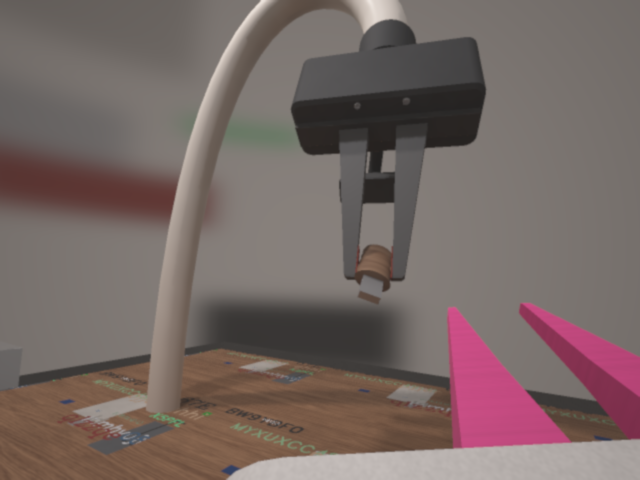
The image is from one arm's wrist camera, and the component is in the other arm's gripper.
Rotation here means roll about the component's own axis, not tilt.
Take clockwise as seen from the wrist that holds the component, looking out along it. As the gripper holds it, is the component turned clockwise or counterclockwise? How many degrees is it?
counterclockwise, 20°
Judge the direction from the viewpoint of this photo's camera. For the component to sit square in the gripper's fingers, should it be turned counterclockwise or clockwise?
counterclockwise
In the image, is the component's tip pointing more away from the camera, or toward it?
toward
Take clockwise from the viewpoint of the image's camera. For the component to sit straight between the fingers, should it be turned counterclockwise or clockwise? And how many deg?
counterclockwise, 20°
